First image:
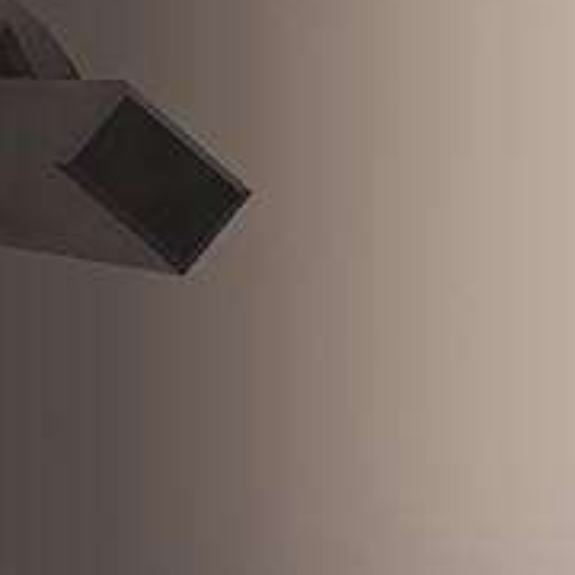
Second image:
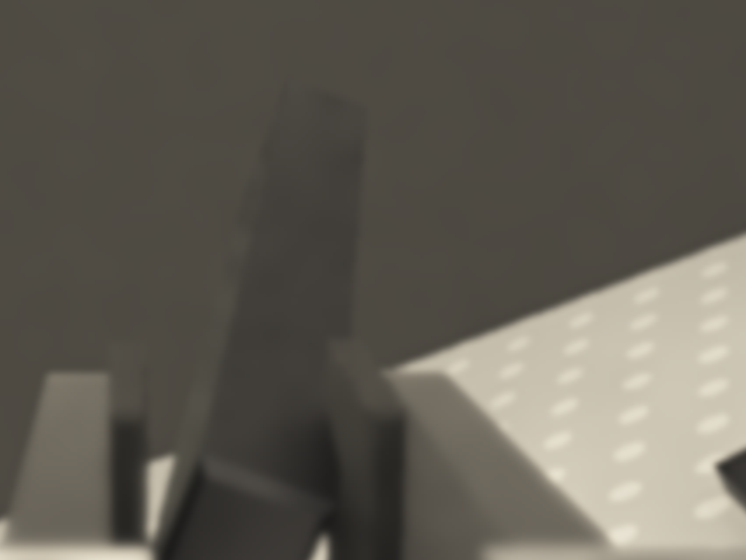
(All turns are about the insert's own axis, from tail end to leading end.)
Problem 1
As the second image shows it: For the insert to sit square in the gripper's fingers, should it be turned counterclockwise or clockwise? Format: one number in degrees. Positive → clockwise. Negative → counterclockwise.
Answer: -19
